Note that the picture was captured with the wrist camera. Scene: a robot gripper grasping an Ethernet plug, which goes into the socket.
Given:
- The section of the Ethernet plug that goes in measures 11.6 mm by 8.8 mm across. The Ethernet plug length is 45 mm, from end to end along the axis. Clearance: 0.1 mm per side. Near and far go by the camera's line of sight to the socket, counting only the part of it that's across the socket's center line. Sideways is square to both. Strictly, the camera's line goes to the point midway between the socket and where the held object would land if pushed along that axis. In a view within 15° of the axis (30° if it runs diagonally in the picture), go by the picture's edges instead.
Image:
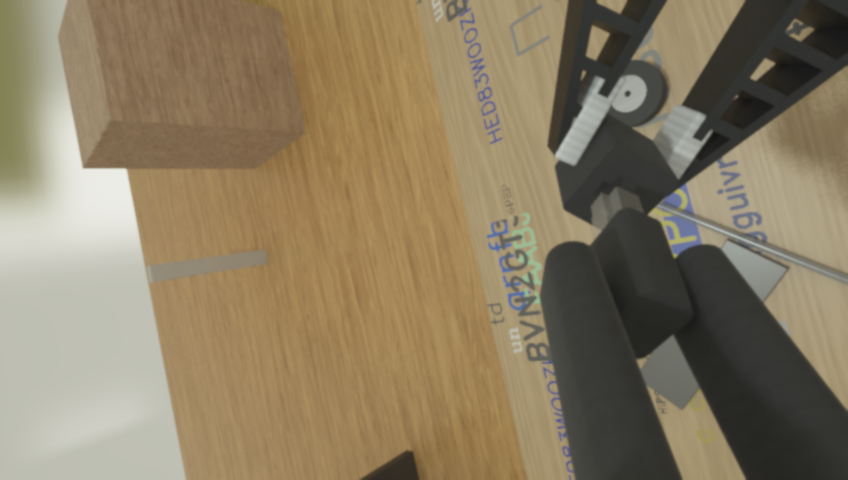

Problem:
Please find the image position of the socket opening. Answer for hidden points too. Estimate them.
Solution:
(613,196)
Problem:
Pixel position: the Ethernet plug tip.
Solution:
(614,207)
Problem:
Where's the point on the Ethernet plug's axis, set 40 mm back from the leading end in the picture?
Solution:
(638,311)
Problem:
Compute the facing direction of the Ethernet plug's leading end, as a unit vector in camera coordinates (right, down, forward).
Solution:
[0.20, -0.59, 0.78]
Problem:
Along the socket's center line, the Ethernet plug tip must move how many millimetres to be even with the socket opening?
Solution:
5.0 mm
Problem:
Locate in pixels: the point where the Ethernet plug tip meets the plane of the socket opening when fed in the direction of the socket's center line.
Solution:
(610,197)
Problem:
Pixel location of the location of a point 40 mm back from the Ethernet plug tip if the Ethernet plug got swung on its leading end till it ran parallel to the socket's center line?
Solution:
(653,310)
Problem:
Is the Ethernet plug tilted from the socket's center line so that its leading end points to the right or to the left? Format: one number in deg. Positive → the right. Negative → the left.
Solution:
4
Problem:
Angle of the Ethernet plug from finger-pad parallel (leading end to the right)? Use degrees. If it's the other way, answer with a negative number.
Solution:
7
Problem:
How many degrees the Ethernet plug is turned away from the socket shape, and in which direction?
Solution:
6° counterclockwise
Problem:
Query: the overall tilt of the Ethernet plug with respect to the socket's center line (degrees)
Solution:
4 degrees
